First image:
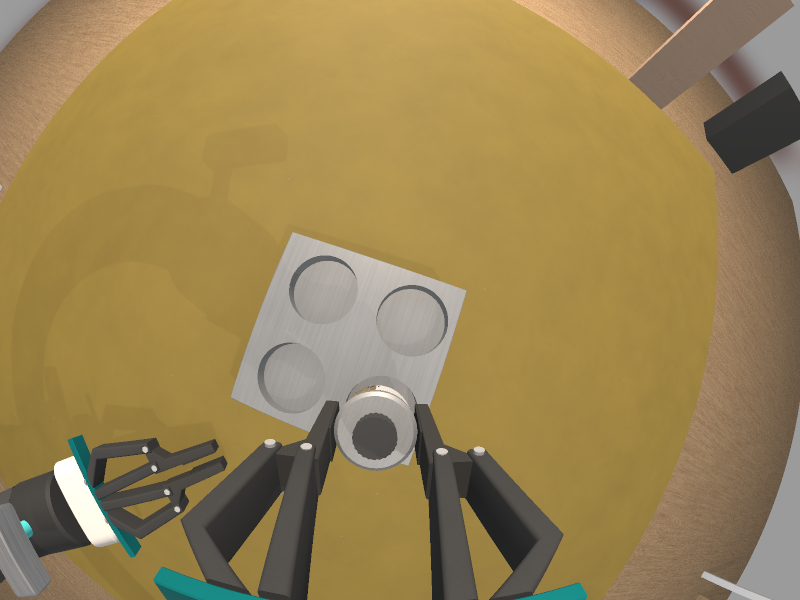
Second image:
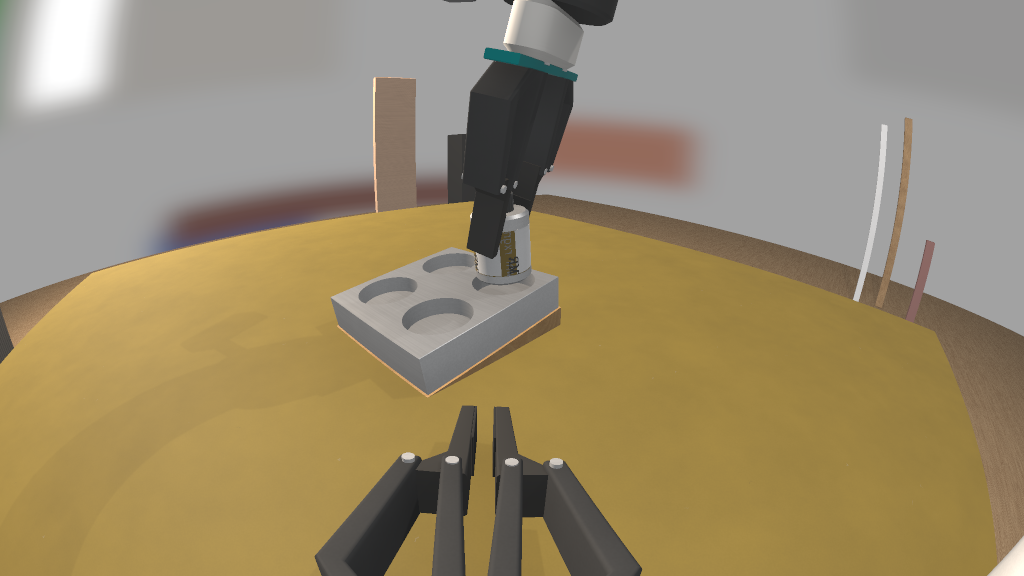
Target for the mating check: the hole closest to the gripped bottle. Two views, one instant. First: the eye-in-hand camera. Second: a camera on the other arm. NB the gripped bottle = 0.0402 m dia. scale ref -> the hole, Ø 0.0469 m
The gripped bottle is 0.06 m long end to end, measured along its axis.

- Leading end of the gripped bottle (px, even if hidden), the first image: [377, 416]
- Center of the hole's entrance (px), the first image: [381, 412]
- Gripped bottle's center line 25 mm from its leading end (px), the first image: [376, 423]
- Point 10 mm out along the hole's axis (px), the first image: [381, 414]
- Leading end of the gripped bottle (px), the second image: [503, 274]
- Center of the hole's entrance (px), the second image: [503, 280]
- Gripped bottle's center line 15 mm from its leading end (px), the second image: [502, 255]
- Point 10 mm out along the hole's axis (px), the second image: [502, 268]
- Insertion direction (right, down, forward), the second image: [0.06, 0.90, 0.44]
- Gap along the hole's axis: 6 mm
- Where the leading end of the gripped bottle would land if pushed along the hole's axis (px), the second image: [504, 282]
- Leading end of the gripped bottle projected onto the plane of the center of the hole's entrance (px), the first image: [377, 414]
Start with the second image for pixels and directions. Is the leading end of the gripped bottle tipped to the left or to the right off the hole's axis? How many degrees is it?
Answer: 0°
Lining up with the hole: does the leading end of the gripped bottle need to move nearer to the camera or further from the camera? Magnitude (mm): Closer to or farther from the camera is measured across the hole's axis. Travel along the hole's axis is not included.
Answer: 3 mm further
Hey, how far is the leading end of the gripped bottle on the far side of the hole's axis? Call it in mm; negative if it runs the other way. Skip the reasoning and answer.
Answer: -3
